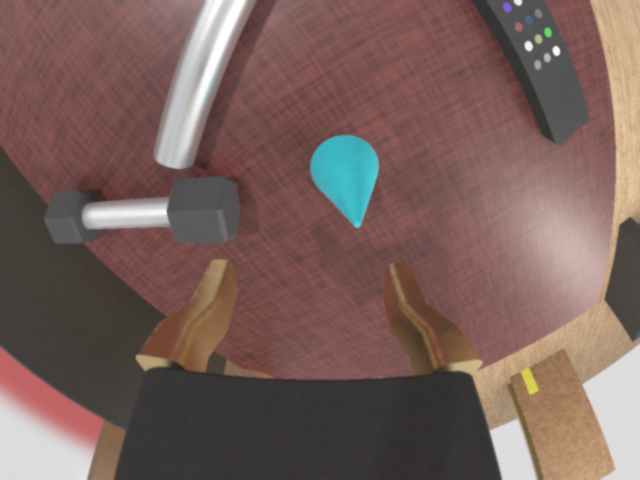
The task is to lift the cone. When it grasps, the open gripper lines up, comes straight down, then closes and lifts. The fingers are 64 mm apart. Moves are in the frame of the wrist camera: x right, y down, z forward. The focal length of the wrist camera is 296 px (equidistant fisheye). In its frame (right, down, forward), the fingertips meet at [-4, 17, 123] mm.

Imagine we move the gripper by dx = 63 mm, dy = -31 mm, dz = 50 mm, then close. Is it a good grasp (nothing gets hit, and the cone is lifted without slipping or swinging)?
No

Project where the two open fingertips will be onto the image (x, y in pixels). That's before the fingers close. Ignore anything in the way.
[365, 214] and [461, 218]

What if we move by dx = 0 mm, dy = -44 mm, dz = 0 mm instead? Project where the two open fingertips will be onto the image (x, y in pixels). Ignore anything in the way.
[236, 176] and [384, 179]

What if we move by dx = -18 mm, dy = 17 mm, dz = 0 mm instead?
[198, 312] and [342, 318]
